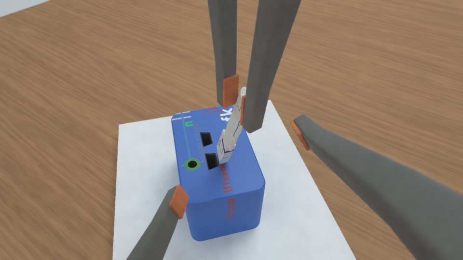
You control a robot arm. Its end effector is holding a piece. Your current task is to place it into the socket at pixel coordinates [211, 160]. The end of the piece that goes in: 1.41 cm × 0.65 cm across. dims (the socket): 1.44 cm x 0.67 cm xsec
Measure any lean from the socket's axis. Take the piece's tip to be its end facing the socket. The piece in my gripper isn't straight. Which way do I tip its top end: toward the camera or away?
Away from the camera.
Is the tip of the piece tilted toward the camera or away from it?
away
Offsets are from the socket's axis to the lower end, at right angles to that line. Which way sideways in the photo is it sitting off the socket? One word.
right
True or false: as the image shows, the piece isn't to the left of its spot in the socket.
True
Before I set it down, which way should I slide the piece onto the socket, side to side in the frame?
Left
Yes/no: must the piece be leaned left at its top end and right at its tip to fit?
yes
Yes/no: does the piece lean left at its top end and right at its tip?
no
